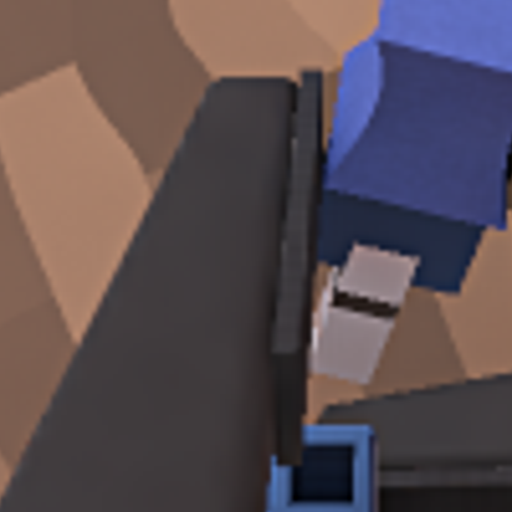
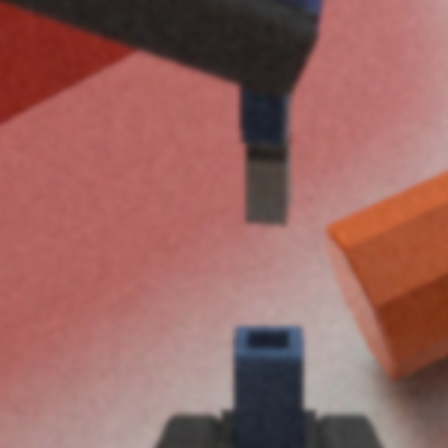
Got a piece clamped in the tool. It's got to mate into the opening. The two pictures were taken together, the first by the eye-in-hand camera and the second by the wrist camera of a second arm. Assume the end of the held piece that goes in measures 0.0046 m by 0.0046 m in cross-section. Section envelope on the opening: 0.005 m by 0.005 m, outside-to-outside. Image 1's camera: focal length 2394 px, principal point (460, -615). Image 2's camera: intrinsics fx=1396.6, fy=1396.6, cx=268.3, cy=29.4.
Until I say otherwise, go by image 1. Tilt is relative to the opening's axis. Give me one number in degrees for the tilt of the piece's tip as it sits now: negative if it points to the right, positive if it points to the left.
+14°
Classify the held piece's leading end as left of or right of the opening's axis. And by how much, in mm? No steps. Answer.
right, 2 mm
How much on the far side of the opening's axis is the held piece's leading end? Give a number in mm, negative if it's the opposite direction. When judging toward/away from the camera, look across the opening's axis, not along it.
0
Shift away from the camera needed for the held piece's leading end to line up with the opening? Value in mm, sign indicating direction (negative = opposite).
0
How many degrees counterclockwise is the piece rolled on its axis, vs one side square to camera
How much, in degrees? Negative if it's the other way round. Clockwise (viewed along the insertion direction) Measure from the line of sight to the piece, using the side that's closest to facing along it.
11
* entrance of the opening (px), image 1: (321, 472)
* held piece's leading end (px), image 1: (341, 350)
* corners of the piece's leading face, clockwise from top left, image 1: (315, 315), (375, 330), (367, 386), (306, 371)
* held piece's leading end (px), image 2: (268, 213)
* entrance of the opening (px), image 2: (268, 339)
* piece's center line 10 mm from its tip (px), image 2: (268, 137)
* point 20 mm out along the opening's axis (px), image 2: (268, 176)
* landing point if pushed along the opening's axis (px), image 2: (268, 347)
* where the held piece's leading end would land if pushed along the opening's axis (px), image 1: (345, 472)
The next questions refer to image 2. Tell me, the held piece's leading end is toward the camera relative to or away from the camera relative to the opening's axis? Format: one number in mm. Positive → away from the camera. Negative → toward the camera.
-2
